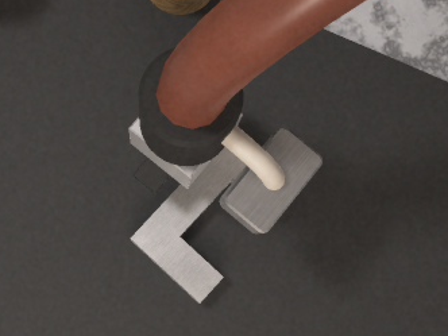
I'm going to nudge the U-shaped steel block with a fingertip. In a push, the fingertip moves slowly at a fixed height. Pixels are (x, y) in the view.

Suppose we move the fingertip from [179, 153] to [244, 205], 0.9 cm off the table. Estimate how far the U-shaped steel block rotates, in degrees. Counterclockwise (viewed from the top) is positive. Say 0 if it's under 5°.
-34
